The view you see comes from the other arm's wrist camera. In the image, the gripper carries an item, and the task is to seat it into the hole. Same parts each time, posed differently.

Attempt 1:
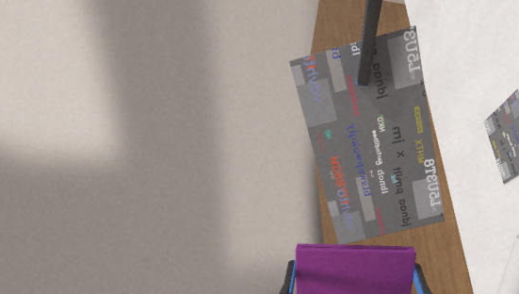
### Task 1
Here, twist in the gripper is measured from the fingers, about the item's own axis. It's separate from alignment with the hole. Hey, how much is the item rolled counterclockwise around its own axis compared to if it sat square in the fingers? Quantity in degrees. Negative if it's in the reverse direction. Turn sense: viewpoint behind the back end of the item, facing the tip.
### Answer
0
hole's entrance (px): [356, 247]

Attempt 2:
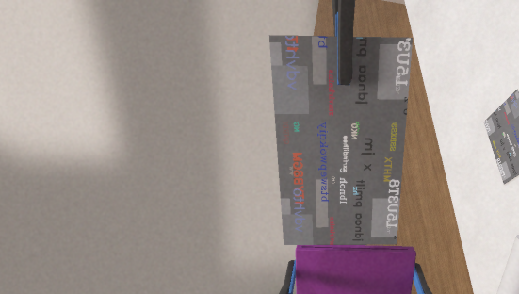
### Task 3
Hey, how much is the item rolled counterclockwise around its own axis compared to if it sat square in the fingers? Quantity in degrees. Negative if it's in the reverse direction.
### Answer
-11
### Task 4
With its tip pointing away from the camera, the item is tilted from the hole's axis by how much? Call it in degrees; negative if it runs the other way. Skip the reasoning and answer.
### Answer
1
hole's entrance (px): [356, 247]

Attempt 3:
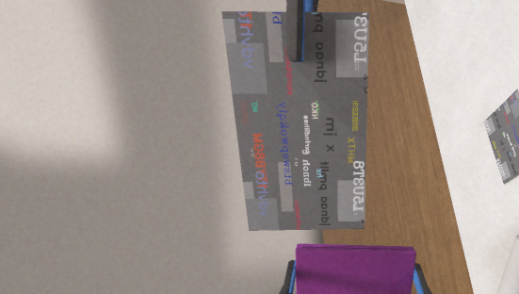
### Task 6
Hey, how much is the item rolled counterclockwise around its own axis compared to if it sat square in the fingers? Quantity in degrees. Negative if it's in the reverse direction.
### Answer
30
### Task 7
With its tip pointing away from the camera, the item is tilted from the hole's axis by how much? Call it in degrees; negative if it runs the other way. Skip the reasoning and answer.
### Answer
0
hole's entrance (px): [356, 247]
